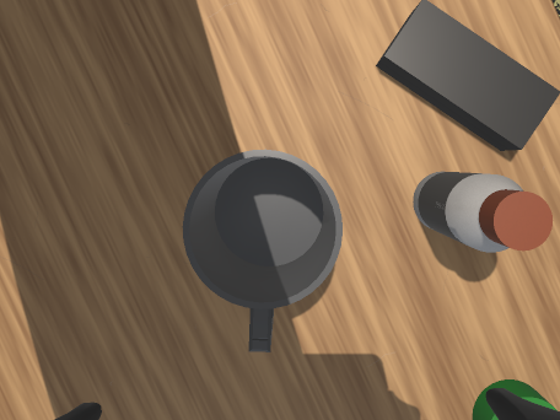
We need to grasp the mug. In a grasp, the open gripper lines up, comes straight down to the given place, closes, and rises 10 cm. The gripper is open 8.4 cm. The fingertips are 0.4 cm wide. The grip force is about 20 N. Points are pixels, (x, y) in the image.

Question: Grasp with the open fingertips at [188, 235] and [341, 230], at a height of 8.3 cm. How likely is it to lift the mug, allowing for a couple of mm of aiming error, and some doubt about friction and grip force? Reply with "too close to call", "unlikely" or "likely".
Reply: too close to call
